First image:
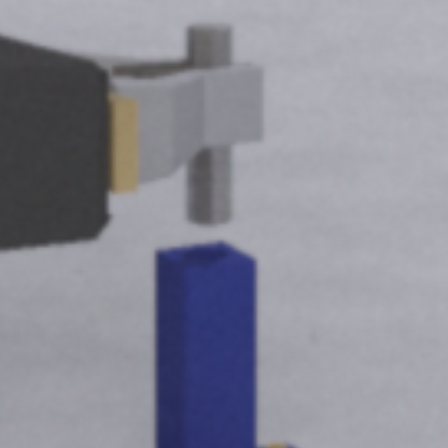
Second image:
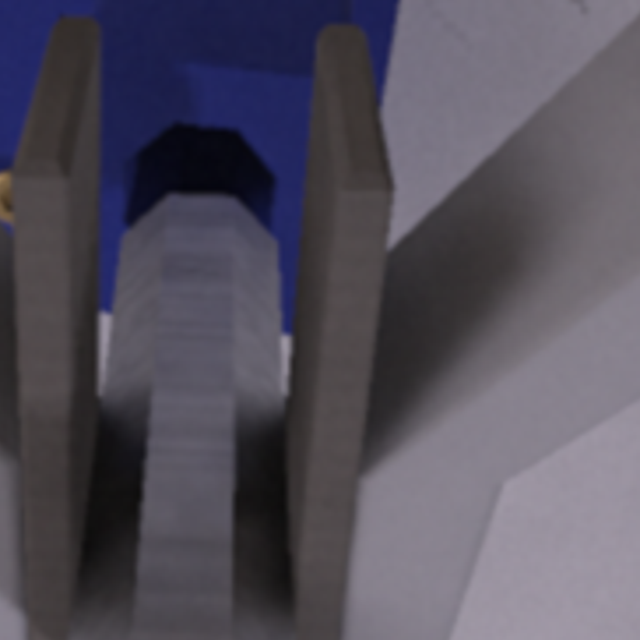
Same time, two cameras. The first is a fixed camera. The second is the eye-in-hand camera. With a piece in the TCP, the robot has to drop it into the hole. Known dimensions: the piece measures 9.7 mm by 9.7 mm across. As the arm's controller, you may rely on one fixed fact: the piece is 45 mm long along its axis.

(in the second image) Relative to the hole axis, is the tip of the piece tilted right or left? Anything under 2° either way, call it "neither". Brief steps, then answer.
Tip at [198, 267]
30 mm back along its center line: [186, 548]
If it were straight, that would be at [152, 531]
The difference has a component of 35.8 px right
At about 20.77 px/mm, that's 35.8 / 20.77 = 1.7 mm
Its back end leans asin(1.7 / 30) = 3° that way, so its tip points left
Answer: left
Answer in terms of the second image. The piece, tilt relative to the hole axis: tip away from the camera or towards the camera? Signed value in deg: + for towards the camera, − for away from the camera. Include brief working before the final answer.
Tip at [198, 267]
30 mm back along its center line: [186, 548]
If it were straight, that would be at [152, 531]
The difference has a component of 11.5 px away from the camera
At about 17.3 px/mm, that's 11.5 / 17.3 = 0.7 mm
Its back end leans asin(0.7 / 30) = 1° that way, so its tip points towards the camera
Answer: 1
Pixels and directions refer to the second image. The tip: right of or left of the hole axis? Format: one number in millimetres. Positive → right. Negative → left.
0.7
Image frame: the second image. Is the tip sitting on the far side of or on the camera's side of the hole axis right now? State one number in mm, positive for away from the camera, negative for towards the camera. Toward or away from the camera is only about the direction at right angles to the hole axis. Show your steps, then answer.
The second image: tip at [198, 267], hole at [198, 200]
The first image: tip at [209, 221], hole at [205, 254]
Let g be the gap along the axis, d the offset away from the second image's camera, and s the offset to the right in the second image
s ≈ 0.7 mm
In the second image it looks 4.0 mm out along the axis: 0.38 g + 0.93 d - 0.01 s = 4.0
In the first image it looks 7.6 mm out along the axis: 0.96 g + 0.1 d + 0.26 s = 7.6
Solving: g = 7.6 mm, d = 1.2 mm
Answer: 1.2
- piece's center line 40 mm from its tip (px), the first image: [209, 47]
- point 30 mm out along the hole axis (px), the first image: [205, 126]
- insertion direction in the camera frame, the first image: [-0.02, 0.98, 0.19]
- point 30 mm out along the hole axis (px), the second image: [156, 427]
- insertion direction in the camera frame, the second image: [0.10, -0.62, 0.78]
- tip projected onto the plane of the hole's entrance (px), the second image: [206, 219]
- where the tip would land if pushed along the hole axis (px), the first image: [209, 253]
